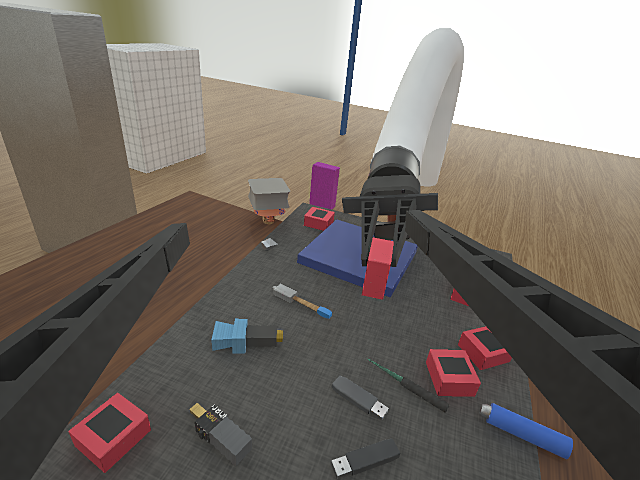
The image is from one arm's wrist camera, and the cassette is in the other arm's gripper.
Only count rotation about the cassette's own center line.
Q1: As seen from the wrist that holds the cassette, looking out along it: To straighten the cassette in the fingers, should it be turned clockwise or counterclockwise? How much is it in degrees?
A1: Clockwise, 13.7°
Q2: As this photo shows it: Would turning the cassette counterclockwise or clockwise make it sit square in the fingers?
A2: Counterclockwise
